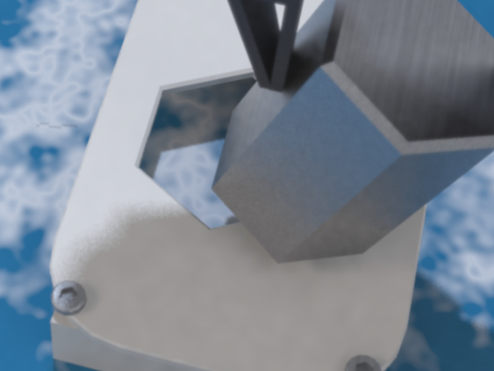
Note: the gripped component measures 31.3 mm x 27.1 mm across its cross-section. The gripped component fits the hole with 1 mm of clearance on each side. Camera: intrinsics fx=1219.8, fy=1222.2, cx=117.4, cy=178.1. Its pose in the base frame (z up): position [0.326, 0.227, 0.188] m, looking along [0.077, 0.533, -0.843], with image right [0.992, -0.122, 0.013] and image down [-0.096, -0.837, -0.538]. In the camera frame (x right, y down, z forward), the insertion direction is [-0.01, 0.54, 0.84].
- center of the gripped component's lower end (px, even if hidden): [293, 184]
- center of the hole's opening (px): [233, 145]
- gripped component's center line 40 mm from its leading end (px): [421, 59]
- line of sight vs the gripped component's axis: 37 deg
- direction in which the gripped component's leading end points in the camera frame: [-0.31, 0.43, 0.85]
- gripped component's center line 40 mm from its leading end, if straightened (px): [333, 27]
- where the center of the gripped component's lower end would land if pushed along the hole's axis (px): [290, 197]

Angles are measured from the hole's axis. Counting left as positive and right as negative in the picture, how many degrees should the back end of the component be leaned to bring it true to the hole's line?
18°

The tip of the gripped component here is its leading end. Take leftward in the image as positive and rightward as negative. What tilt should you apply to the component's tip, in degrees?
-18°

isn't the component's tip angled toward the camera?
no

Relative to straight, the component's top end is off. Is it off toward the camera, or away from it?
toward

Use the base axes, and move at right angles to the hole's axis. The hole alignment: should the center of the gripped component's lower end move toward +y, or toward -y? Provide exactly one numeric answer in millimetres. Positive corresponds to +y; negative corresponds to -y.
11.5

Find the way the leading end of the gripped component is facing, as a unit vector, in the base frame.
[-0.28, 0.13, -0.95]

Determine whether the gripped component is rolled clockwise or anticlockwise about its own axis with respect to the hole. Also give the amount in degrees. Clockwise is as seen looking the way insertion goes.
0 deg

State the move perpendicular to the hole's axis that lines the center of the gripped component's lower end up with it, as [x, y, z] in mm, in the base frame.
[-7.7, 11.5, 0.0]

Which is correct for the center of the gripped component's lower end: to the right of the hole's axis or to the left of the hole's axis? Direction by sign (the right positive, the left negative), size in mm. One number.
11.2

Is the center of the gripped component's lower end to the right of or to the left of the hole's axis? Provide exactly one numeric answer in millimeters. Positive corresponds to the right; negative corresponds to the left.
11.2

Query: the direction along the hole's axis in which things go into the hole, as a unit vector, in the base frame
[0.00, 0.00, -1.00]

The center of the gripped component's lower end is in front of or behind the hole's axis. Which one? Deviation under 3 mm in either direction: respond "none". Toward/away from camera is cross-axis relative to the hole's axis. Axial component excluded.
in front
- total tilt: 18 deg
